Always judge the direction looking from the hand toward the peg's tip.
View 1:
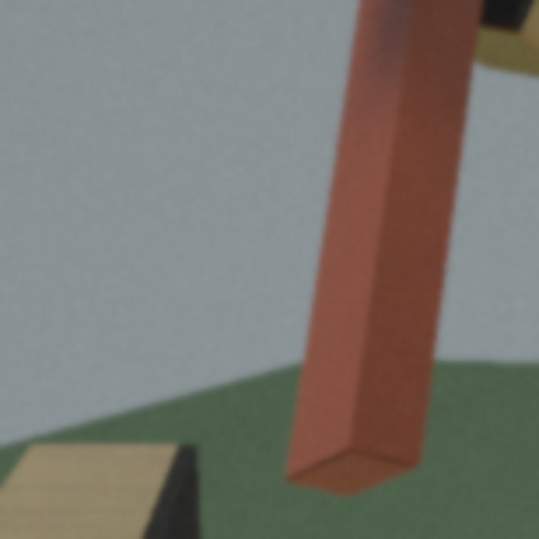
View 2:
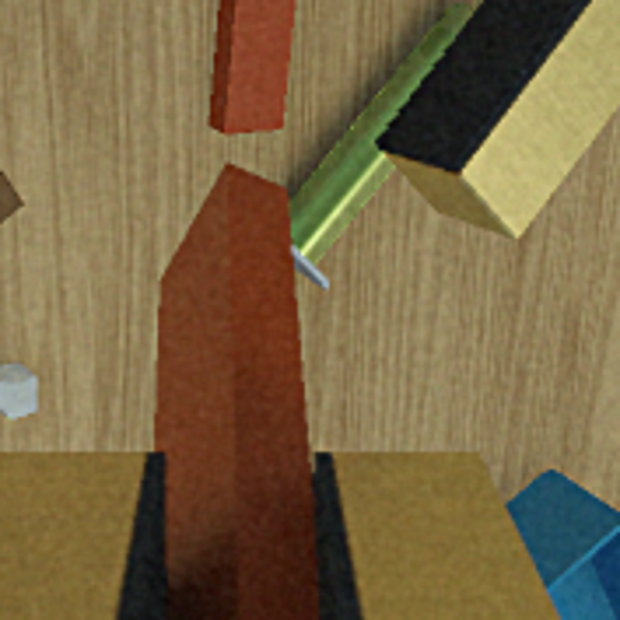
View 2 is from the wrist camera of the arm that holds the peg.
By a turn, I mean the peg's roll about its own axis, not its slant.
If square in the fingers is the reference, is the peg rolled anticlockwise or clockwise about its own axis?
Clockwise
